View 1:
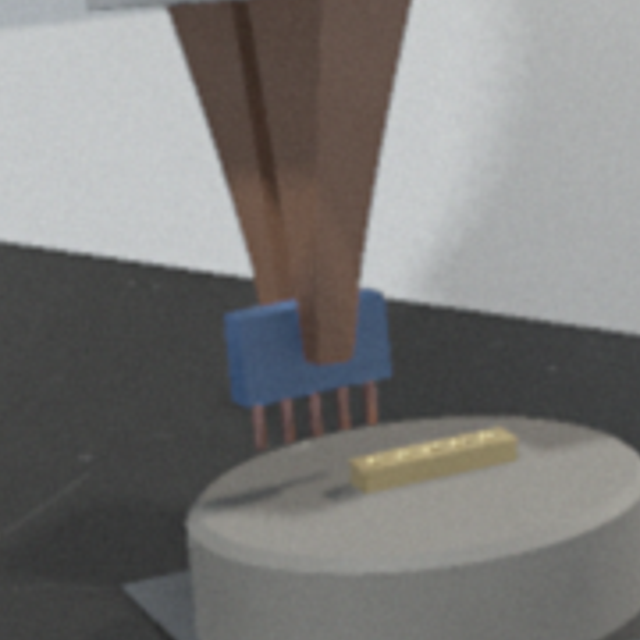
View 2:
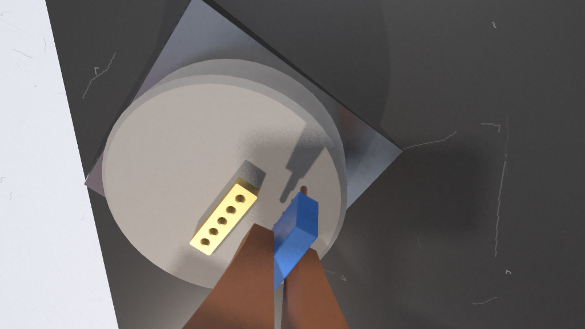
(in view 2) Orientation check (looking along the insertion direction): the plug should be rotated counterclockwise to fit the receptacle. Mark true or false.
False
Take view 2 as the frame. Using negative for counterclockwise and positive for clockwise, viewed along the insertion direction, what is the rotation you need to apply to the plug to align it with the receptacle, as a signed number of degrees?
+5°
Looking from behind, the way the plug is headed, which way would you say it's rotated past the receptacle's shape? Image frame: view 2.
Counterclockwise.
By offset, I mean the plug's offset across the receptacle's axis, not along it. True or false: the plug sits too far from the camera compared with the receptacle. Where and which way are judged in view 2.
False
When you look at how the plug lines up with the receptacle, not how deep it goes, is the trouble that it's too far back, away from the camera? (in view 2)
No
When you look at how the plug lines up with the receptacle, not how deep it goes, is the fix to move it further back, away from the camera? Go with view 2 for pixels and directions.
Yes
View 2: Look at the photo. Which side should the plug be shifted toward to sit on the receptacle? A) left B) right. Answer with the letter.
A
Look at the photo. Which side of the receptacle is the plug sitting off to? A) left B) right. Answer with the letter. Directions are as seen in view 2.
B
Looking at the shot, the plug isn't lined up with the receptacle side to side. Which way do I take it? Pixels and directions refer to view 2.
Left
